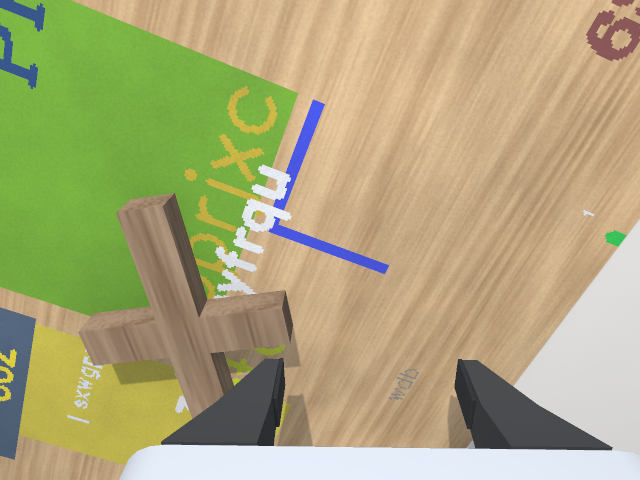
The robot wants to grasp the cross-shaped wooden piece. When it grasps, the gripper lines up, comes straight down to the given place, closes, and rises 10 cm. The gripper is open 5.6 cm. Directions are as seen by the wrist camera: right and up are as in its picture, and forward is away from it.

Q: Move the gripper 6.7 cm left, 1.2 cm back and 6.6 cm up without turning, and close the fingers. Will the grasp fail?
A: Yes.

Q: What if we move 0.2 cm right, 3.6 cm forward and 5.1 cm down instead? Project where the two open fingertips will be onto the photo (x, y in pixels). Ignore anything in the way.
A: (295, 472) and (434, 474)

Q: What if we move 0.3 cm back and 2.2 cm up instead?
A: (283, 308) and (458, 308)

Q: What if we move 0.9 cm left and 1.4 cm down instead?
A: (257, 414) and (428, 416)
